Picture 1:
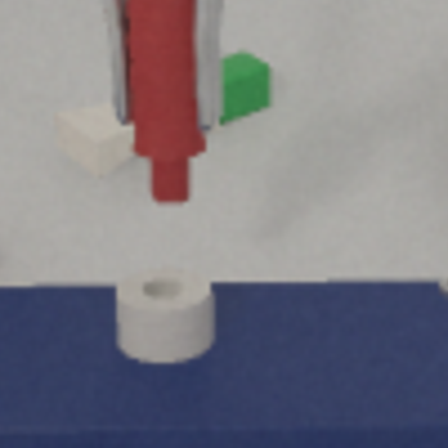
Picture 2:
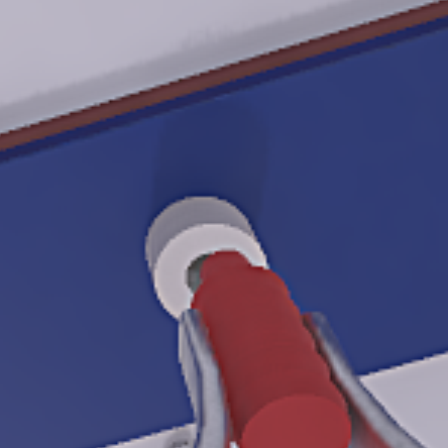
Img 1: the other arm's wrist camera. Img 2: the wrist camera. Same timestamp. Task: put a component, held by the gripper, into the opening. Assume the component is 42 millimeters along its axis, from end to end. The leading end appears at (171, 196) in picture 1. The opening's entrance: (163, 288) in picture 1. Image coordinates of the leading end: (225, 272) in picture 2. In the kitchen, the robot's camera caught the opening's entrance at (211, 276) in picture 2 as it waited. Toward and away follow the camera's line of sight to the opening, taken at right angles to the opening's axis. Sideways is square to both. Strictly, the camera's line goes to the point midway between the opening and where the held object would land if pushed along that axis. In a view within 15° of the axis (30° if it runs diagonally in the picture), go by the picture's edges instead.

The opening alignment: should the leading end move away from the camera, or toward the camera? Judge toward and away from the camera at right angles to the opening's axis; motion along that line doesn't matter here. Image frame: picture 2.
Away
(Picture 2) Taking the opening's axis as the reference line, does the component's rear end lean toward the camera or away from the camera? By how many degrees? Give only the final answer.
Away, 1 degree
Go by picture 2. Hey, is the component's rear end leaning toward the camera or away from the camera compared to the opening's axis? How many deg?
Away, 1 degree
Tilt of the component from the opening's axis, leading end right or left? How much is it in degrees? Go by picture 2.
0 degrees
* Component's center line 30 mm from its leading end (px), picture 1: (166, 47)
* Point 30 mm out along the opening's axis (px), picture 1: (156, 141)
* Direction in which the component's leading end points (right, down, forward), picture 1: [0.03, 0.85, 0.53]
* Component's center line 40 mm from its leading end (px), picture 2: (292, 428)
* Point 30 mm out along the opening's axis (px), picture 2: (248, 374)
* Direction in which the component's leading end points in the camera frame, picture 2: [0.00, -0.26, 0.97]
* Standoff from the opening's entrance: 15 mm
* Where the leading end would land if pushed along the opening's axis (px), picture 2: (208, 228)
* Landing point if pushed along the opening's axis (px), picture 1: (174, 269)
